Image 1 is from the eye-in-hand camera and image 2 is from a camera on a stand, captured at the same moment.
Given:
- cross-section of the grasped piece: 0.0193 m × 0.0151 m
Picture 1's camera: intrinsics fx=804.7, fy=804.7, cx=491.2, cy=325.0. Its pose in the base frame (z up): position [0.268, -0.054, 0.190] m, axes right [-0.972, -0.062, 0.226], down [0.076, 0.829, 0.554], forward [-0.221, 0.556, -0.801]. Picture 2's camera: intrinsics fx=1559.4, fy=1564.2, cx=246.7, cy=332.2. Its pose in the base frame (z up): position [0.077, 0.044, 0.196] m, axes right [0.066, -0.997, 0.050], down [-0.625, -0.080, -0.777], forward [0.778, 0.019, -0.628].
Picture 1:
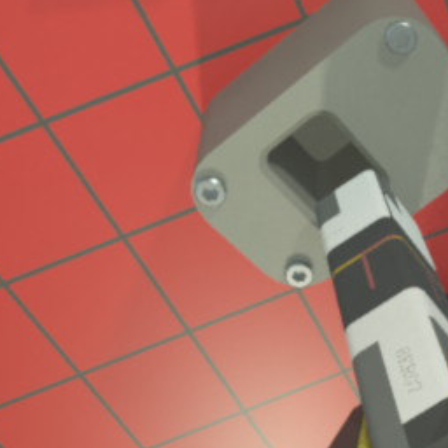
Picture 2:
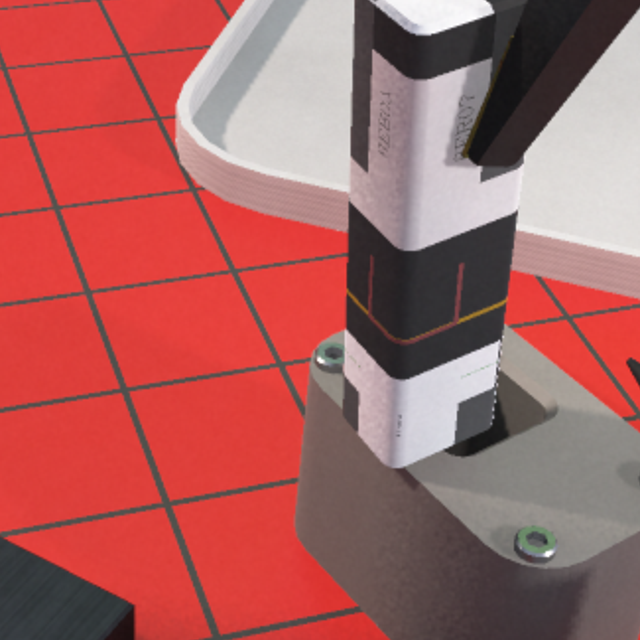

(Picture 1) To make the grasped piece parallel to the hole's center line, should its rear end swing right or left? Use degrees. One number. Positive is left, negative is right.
3
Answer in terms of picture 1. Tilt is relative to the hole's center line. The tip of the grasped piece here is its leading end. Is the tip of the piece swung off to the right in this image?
No.
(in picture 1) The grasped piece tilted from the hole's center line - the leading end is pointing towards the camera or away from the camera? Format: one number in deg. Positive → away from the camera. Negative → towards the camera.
-4
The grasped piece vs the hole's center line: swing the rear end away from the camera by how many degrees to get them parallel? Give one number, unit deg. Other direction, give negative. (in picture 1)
-4
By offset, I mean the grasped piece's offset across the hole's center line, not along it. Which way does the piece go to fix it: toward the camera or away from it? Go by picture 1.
Toward the camera, 10 mm.
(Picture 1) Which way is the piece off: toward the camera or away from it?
Away from the camera, 10 mm.
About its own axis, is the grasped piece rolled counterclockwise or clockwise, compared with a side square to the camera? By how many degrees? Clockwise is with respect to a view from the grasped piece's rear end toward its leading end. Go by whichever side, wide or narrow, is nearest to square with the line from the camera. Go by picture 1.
counterclockwise, 18°
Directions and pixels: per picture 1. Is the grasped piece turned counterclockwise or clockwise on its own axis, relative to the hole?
clockwise
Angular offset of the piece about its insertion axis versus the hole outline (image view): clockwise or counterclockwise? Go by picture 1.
clockwise
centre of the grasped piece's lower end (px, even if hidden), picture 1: (367,218)
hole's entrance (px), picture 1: (326,174)
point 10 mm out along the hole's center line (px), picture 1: (329,195)
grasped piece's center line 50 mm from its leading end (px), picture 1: (419,374)
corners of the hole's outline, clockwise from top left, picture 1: (259,161), (322,111), (388,185), (329,231)
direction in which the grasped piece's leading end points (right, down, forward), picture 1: [-0.28, -0.60, 0.75]
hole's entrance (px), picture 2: (473,401)
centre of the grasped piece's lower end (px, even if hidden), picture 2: (417,420)
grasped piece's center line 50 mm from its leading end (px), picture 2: (437,150)
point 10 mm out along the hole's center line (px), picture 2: (483,352)
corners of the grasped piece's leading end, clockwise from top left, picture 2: (343,414), (440,373), (490,426), (392,470)
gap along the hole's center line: 2 mm
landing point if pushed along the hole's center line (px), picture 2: (415,430)
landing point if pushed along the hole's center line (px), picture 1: (366,214)
